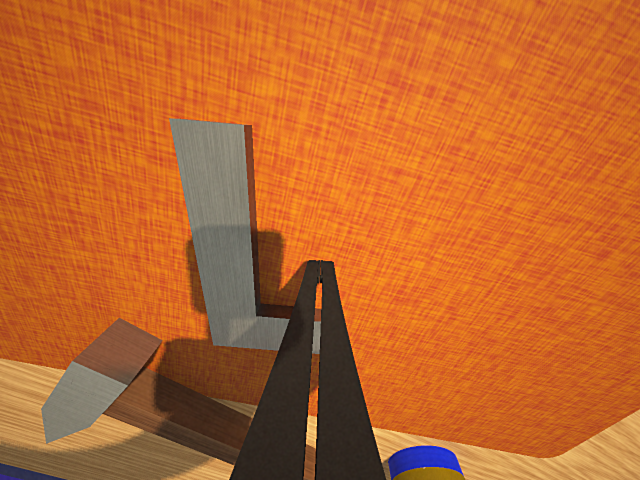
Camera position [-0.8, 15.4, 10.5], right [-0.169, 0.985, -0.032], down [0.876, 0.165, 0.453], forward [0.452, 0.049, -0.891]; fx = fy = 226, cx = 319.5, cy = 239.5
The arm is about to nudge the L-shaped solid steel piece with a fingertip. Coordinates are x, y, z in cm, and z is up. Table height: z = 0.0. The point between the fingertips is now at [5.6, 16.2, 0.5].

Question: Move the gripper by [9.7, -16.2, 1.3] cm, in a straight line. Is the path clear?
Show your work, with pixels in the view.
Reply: Path of the gripper's tip: [320, 263] to [41, 361]
Height above the table: 0.5 cm to 1.8 cm
After 3.1 cm, a finger hits the L-shaped solid steel piece at [253, 281].
Answer: No.

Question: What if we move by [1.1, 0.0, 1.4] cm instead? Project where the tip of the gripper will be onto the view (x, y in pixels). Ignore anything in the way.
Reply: [315, 297]

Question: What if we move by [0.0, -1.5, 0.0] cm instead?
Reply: [292, 259]
